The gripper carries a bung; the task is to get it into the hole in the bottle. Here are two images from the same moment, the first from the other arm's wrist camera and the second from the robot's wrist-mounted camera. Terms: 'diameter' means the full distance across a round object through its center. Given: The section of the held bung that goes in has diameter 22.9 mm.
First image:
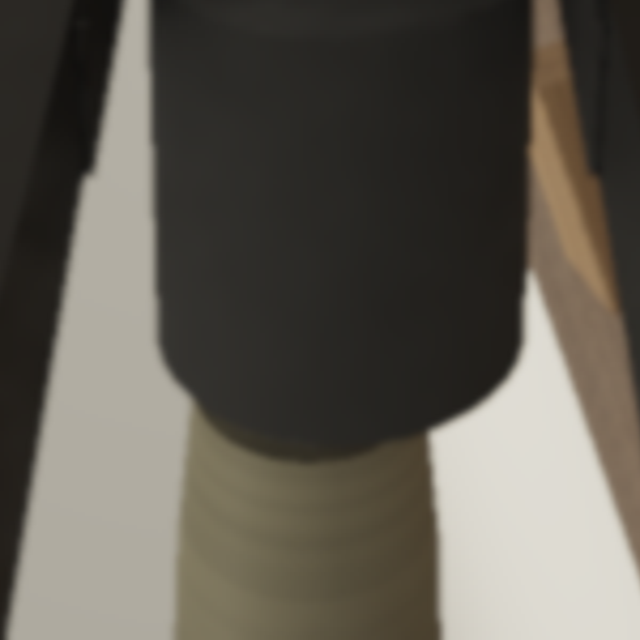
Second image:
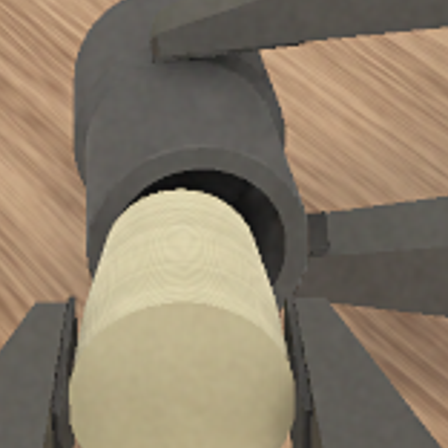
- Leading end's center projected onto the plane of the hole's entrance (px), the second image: (176, 235)
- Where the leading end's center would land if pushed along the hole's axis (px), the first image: (309, 307)
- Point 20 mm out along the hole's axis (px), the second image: (213, 326)
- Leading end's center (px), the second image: (180, 259)
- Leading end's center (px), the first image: (309, 379)
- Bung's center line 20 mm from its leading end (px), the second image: (181, 341)
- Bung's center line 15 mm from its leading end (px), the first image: (308, 522)

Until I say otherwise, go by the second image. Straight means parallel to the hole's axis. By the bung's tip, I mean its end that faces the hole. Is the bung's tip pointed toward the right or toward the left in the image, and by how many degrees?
Toward the right, 4°

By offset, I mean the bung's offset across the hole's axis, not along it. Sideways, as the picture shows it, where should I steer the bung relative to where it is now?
Further right

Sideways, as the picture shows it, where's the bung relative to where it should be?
Too far left
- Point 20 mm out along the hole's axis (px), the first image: (341, 533)
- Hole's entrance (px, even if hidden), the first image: (341, 327)
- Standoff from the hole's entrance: 7 mm

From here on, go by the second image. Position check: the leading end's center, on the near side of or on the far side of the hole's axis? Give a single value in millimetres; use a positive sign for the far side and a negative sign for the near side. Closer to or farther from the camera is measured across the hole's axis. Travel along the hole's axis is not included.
-3
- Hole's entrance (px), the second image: (199, 249)

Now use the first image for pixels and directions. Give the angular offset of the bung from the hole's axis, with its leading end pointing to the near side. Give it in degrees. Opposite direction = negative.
+4
